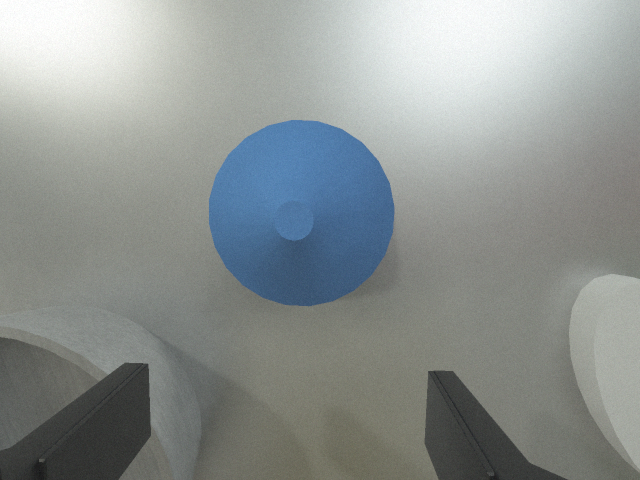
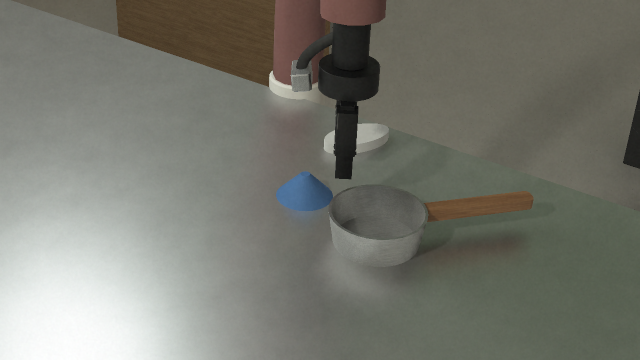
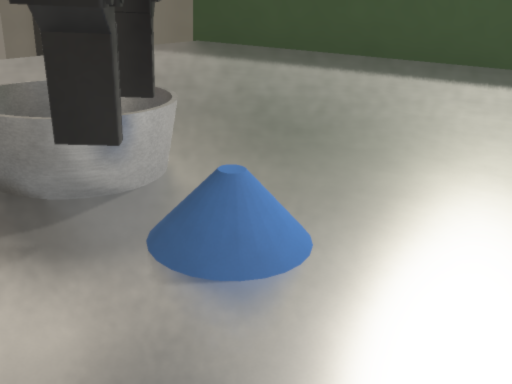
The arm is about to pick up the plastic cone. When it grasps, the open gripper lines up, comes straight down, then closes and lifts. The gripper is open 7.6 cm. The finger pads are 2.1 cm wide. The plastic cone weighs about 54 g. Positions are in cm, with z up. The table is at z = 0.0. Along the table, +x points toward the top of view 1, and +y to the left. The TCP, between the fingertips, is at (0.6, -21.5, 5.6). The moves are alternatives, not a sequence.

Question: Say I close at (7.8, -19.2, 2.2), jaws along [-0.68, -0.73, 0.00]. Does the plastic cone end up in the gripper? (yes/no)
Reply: no

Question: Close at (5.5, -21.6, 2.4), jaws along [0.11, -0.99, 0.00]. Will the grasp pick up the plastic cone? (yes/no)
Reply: no
